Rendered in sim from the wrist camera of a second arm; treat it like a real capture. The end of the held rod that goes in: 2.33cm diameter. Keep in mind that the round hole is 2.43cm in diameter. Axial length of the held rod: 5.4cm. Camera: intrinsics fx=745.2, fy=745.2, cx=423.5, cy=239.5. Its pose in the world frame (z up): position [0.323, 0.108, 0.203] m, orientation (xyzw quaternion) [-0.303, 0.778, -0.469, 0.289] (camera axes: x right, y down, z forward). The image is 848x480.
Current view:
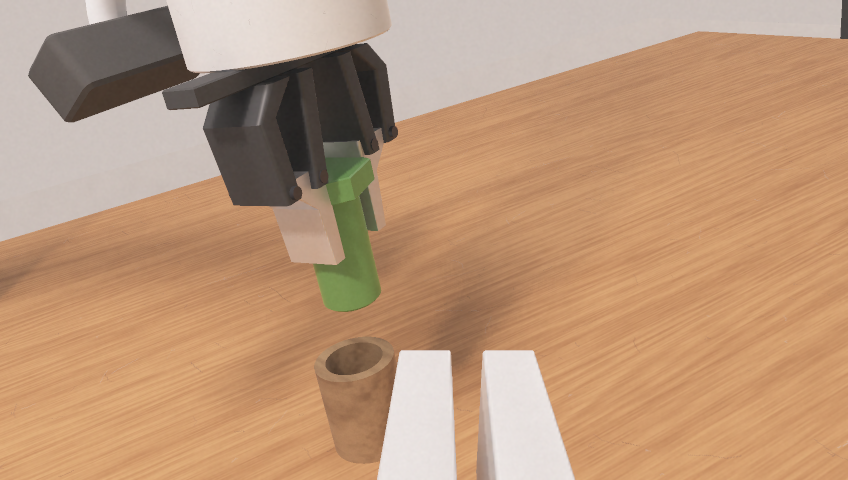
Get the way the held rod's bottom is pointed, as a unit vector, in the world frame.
[0.01, -0.03, -1.00]
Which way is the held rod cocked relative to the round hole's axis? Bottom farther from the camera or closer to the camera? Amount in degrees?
Farther, 1 deg
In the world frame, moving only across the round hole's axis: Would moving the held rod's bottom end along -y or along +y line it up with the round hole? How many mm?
+y, 1.6 mm
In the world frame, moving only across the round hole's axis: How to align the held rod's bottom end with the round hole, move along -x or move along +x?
+x
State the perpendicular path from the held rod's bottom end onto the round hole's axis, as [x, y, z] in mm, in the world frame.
[7.6, 1.6, 0.0]
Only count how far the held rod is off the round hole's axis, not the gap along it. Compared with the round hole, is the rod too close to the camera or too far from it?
Too close
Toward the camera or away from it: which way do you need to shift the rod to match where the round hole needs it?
Away
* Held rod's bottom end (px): (352, 297)
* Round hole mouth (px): (353, 358)
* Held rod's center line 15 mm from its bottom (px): (344, 264)
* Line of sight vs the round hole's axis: 59 deg
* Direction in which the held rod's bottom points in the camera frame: [0.18, 0.89, 0.42]
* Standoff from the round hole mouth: 30.2 mm
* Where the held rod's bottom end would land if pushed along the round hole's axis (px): (367, 362)
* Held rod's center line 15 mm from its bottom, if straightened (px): (345, 263)
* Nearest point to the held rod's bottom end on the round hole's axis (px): (338, 294)
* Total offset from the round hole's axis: 7.8 mm
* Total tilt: 2 deg
